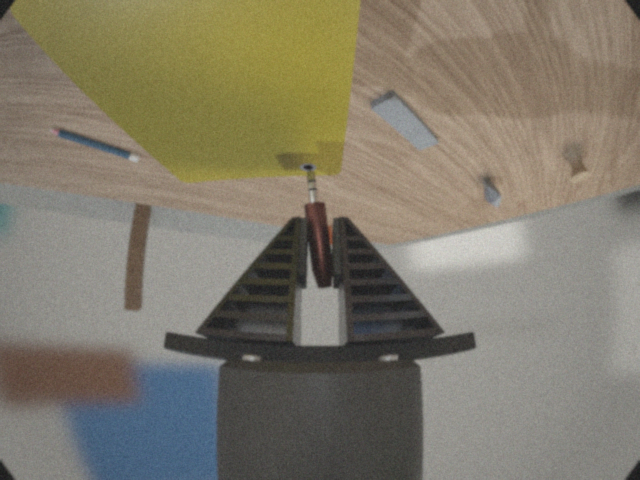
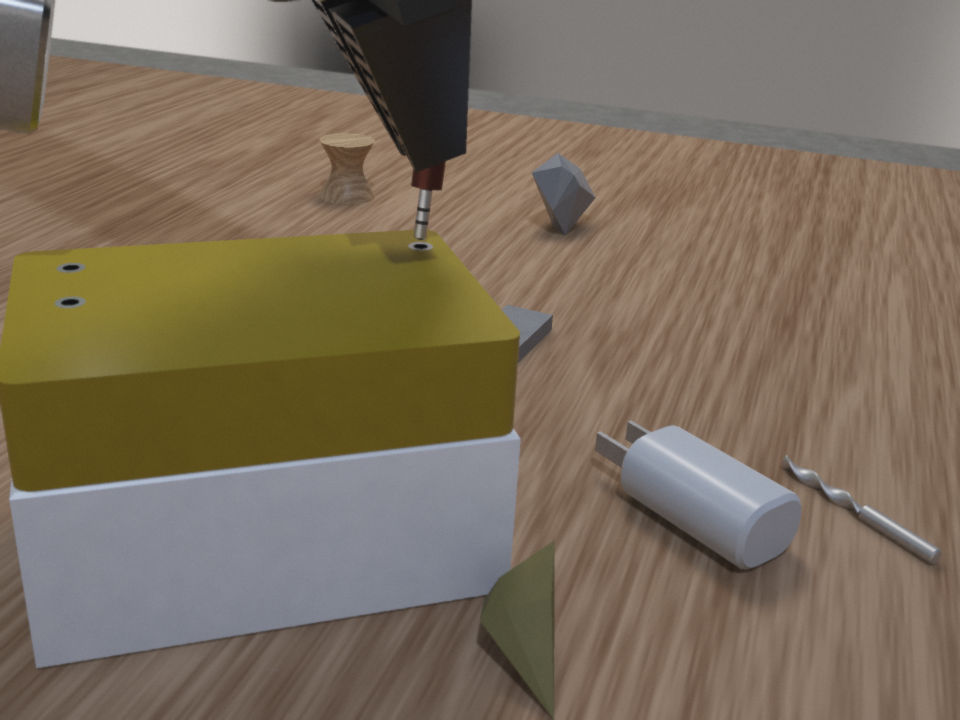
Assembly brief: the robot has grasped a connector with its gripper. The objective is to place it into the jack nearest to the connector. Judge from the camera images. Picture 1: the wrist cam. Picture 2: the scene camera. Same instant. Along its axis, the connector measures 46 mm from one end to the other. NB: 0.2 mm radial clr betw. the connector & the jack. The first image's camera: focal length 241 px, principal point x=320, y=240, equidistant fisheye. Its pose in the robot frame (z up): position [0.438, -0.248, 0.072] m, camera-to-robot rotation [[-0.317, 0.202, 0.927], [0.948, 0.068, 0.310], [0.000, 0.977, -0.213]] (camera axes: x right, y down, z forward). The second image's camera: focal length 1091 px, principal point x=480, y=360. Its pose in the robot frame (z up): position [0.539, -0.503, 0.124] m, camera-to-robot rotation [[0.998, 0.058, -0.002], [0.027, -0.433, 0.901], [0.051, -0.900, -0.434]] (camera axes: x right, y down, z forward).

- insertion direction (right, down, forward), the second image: [-0.05, 0.90, 0.43]

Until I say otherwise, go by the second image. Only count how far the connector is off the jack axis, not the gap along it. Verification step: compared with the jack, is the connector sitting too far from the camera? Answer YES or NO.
YES

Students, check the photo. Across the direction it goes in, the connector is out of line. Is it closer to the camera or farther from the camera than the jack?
Farther
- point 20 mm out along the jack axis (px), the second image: x=422, y=174

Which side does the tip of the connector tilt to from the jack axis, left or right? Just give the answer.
left

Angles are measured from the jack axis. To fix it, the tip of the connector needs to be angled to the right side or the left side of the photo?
It needs to be angled to the right side.
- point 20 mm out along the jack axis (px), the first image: x=307, y=213
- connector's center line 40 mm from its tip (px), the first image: x=322, y=271
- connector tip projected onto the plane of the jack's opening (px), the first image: x=310, y=167
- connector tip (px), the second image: x=419, y=238
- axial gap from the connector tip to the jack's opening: 2 mm
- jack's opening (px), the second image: x=420, y=246
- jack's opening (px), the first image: x=308, y=167
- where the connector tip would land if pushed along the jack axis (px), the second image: x=419, y=245

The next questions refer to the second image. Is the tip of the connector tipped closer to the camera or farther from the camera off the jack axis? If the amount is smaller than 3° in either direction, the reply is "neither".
closer
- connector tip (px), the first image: x=310, y=171
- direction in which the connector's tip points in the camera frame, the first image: [-0.12, -0.99, 0.07]
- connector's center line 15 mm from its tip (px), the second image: x=427, y=183
